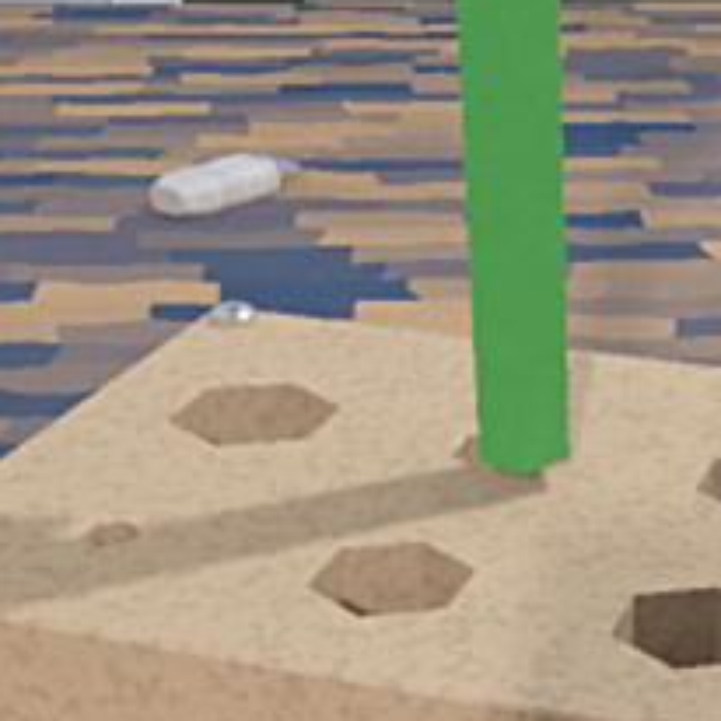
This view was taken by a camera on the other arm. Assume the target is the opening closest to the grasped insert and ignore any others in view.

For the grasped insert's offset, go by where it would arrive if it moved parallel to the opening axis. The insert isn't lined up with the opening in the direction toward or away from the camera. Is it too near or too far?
Too near
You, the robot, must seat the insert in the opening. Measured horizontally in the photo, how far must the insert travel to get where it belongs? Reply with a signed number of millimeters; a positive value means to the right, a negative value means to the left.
-2.6 mm
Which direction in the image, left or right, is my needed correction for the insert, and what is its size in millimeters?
Left, 2.6 mm
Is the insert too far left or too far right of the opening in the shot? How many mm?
Right, 2.6 mm
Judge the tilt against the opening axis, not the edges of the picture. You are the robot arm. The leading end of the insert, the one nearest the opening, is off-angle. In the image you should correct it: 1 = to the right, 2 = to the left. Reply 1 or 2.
2
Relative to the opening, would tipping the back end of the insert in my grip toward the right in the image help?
Yes
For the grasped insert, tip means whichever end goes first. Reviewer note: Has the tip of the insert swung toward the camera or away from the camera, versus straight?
The tip has swung 9° away from the camera.
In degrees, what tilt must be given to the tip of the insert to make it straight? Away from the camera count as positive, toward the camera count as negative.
-9°
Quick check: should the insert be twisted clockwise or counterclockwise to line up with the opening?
clockwise
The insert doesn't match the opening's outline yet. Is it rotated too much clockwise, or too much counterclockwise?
It's rotated too much counterclockwise.
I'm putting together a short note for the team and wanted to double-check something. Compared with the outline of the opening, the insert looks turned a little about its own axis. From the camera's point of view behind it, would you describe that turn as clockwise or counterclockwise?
Counterclockwise
